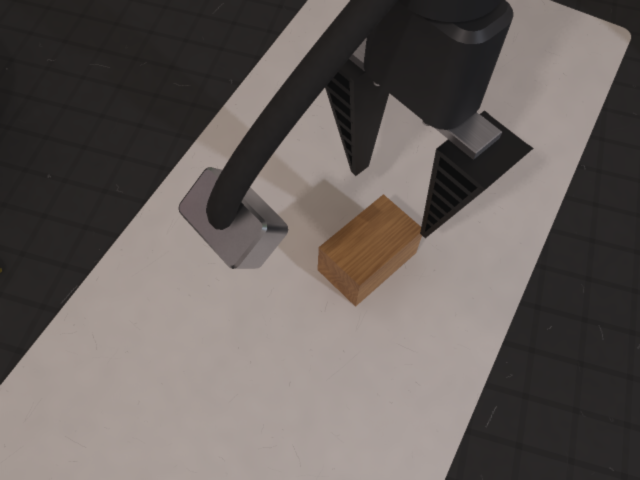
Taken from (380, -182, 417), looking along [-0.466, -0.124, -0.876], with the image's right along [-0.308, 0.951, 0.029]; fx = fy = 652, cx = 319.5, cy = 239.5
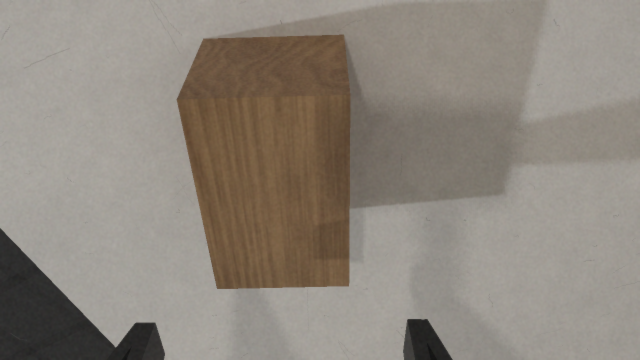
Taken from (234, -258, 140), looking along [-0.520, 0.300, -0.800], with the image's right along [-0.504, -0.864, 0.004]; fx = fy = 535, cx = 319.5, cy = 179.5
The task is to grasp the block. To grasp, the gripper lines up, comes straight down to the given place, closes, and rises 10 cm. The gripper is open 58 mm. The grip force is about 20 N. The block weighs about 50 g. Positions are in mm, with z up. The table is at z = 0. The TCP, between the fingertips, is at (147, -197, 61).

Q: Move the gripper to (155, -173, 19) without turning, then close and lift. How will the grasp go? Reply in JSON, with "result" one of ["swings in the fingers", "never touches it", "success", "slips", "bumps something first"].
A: {"result": "bumps something first"}

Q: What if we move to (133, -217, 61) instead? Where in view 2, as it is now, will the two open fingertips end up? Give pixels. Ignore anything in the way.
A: (264, 343) and (506, 340)

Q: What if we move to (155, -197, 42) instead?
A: (157, 259) and (382, 256)
